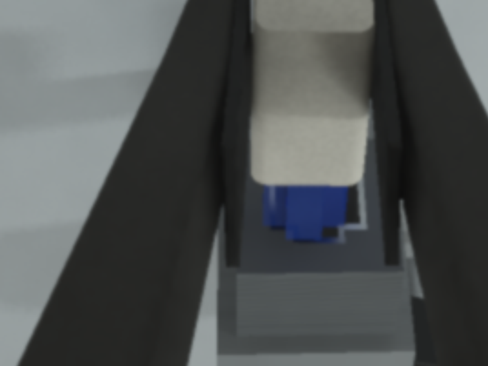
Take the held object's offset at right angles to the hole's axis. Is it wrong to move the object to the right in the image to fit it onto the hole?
No

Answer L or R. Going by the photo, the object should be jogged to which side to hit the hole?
R

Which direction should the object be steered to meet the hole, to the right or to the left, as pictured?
It should be steered to the right.

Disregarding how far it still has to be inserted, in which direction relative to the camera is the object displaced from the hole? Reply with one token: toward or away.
toward

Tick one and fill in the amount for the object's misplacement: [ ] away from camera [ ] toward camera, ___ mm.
Toward camera, 2.2 mm
